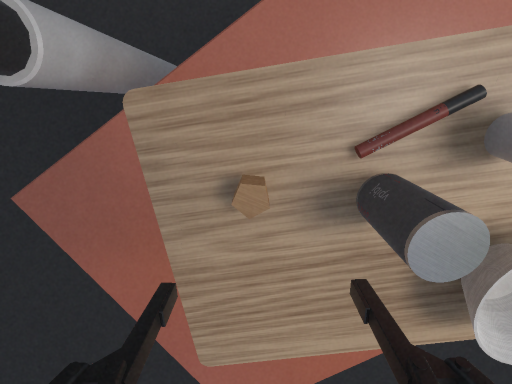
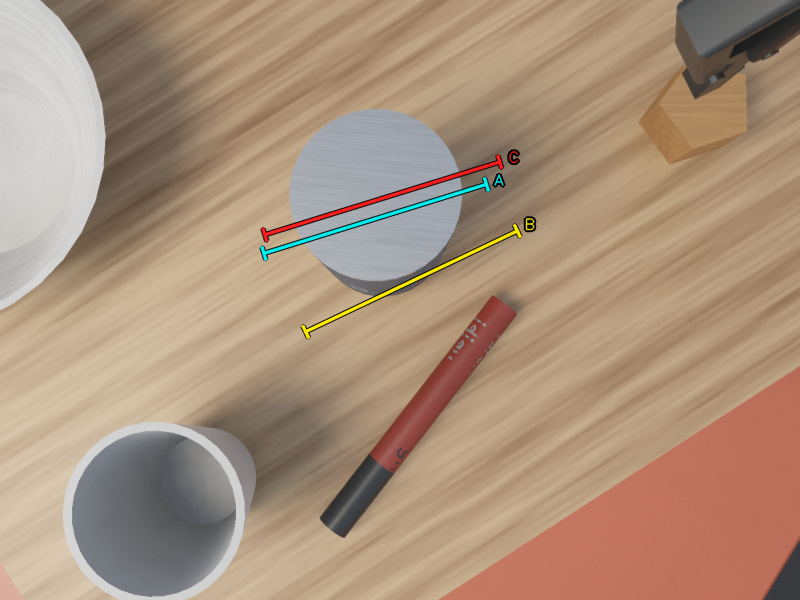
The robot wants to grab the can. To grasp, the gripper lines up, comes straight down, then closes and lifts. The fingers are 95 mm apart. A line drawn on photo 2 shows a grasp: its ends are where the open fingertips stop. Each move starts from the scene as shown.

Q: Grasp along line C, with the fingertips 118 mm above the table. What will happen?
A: It's held firmly, and lifts cleanly.

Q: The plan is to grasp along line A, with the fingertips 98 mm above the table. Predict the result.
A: It's held firmly, and lifts cleanly.
